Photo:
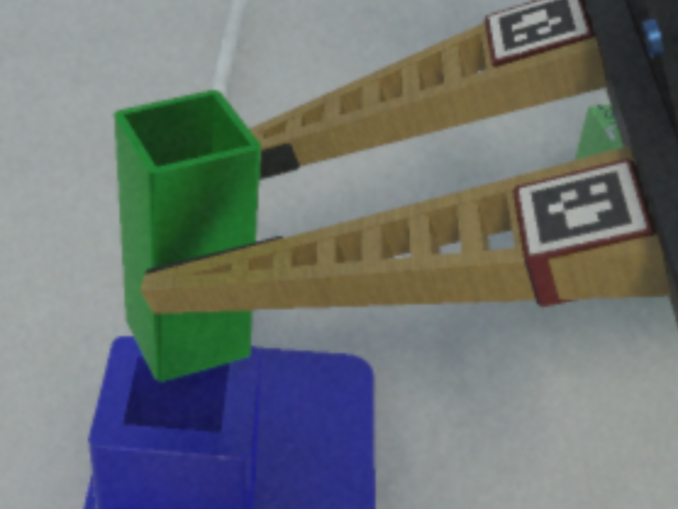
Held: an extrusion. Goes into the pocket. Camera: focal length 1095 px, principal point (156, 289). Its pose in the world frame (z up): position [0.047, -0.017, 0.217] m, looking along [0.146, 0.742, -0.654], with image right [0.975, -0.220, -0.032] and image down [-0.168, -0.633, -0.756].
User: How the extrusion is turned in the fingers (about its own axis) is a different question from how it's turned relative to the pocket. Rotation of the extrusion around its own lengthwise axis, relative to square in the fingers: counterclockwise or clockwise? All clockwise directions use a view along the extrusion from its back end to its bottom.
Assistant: Counterclockwise
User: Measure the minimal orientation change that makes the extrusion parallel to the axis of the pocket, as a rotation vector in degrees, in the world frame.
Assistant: [-1, 0, 0]
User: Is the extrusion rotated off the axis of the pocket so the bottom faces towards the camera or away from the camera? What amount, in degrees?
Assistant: Away, 1°
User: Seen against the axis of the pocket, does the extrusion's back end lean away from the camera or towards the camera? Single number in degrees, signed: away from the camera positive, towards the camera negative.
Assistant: -1
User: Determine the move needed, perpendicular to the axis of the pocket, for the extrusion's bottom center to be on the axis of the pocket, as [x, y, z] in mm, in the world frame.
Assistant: [-1.5, 3.3, 0.0]
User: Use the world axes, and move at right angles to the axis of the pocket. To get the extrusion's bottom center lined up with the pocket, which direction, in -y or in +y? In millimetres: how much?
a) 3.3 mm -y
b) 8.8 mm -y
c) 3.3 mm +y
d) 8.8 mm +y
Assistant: c
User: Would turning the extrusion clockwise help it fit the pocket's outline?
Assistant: Yes.
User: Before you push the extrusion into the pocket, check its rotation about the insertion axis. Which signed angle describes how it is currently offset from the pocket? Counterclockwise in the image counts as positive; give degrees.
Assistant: +28°
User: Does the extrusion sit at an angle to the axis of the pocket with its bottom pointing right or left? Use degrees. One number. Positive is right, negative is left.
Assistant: -1
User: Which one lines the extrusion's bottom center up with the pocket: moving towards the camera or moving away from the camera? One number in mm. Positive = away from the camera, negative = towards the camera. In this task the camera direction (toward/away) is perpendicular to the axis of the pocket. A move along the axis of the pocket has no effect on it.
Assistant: 2.8
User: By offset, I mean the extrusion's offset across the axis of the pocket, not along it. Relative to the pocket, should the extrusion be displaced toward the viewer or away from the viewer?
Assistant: Away from the viewer
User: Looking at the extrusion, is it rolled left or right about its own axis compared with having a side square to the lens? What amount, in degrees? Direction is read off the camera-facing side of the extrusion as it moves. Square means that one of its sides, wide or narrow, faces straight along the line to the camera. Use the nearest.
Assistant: Right, 21°
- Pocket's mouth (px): (177, 392)
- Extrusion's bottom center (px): (187, 335)
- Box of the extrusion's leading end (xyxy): [123, 291, 253, 382]
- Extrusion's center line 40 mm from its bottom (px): (186, 172)
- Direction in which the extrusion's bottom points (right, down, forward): [0.02, 0.74, 0.67]
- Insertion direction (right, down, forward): [0.03, 0.76, 0.65]
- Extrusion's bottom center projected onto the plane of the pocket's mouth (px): (188, 402)
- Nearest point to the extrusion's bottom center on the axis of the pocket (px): (175, 325)
